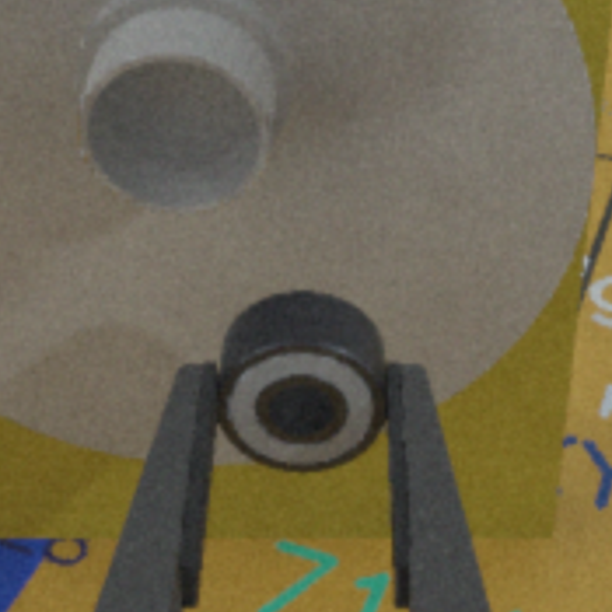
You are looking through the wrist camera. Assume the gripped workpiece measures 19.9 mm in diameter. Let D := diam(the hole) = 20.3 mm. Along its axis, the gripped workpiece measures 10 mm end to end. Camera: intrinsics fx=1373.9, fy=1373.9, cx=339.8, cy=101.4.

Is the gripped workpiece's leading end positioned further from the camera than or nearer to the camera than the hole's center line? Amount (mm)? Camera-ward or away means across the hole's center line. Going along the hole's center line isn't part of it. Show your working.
Leading end at [303, 356], hole at [174, 136]
Gap along the axis ≈ 8.9 mm
Pushed straight in, it lands at [305, 309]
Its miss has a component of 159.2 px further from the camera
Scale that way ≈ 6.65 px/mm
Offset = 159.2 / 6.65 = 23.9 mm
Answer: Further, 23.9 mm
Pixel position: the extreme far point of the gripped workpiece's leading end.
[294, 418]
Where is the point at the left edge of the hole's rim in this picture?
[87, 127]
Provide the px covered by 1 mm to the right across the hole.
8.6
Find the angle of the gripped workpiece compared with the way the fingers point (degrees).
2°
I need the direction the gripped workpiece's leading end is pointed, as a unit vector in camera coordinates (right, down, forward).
[0.00, -0.48, 0.88]
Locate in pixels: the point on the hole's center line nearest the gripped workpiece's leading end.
[165, 179]
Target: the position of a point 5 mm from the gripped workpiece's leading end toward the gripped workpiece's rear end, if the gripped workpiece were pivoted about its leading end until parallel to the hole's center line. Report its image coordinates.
[302, 385]
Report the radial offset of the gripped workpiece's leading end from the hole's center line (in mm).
29.9 mm
